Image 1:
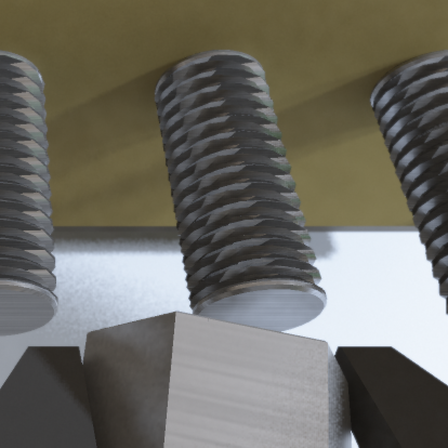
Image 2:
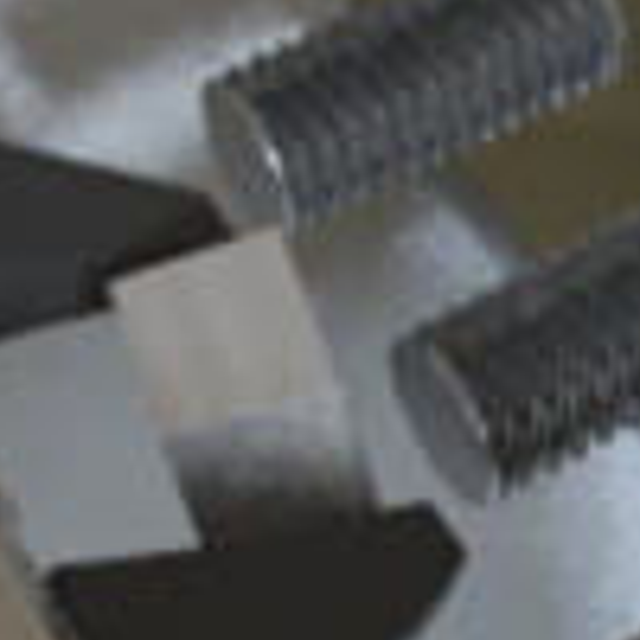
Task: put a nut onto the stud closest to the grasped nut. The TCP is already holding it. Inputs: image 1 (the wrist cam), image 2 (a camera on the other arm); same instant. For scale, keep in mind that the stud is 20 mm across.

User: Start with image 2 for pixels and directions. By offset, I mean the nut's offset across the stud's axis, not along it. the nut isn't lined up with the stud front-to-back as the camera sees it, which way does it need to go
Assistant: forward, toward the camera
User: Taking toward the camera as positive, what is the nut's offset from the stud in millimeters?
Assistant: -3 mm
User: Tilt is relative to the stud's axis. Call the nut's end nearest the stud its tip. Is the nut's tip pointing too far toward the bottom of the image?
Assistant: Yes
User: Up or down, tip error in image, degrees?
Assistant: Down 8°
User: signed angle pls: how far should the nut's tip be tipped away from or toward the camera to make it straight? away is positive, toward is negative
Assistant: +10°
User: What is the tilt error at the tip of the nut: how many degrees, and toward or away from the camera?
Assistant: 10° toward the camera
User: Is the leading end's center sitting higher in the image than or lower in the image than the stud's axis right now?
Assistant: higher
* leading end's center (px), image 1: [216, 357]
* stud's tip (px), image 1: [259, 314]
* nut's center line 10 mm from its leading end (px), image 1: [211, 429]
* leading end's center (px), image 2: [331, 391]
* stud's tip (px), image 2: [436, 424]
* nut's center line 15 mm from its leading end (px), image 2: [186, 442]
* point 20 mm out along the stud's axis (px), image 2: [258, 519]
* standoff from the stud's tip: 7 mm
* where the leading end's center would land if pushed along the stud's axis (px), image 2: [393, 359]
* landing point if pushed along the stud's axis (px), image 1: [207, 310]
